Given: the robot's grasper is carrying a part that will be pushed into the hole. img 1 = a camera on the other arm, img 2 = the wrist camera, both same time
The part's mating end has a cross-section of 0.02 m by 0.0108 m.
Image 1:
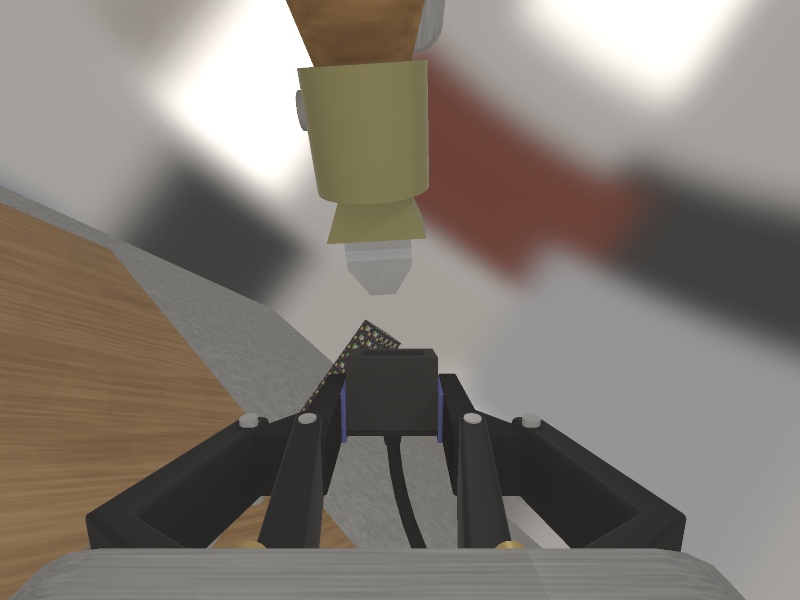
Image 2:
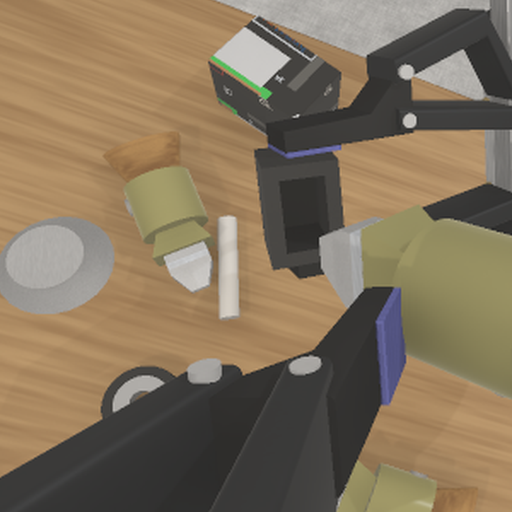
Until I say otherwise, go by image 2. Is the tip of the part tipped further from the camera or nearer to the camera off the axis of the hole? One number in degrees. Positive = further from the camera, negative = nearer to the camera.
-14
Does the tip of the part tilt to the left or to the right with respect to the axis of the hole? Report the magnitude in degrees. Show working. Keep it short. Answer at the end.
Tip at (327, 249)
50 mm back along its center line: (489, 306)
If it were straight, that would be at (373, 341)
The difference has a component of 123.4 px to the right
At about 5.14 px/mm, that's 123.4 / 5.14 = 24.0 mm
Its rear end leans asin(24.0 / 50) = 29° that way, so its tip points to the left
Answer: Left, 29°
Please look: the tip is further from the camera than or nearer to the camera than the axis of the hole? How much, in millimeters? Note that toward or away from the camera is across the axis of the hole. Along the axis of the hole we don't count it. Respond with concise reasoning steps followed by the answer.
Image 2: tip at (327, 249), hole at (305, 214)
Image 1: tip at (383, 291), hole at (392, 352)
Let g be the gap along the axis, d the offset away from image 2's camera, and s the offset to the right in image 2
s ≈ 0.8 mm
In image 2 it looks 10.3 mm out along the axis: 0.33 g + 0.94 d - 0.01 s = 10.3
In image 1 it looks 20.6 mm out along the axis: 0.99 g - 0.04 d - 0.14 s = 20.6
Solving: g = 21.1 mm, d = 3.6 mm
Answer: Further, 3.6 mm
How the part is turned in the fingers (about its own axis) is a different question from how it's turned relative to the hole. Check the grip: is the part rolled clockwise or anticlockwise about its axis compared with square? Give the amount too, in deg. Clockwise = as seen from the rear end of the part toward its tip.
Clockwise, 5°
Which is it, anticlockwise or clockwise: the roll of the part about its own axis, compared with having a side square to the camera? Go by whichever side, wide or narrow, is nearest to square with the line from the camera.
Anticlockwise
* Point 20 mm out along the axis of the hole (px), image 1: (392, 294)
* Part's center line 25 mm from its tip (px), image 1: (376, 220)
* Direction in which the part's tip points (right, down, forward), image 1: [0.05, 0.84, 0.53]
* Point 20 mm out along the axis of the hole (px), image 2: (317, 238)
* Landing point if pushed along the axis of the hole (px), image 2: (314, 224)
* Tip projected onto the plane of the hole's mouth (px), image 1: (383, 353)
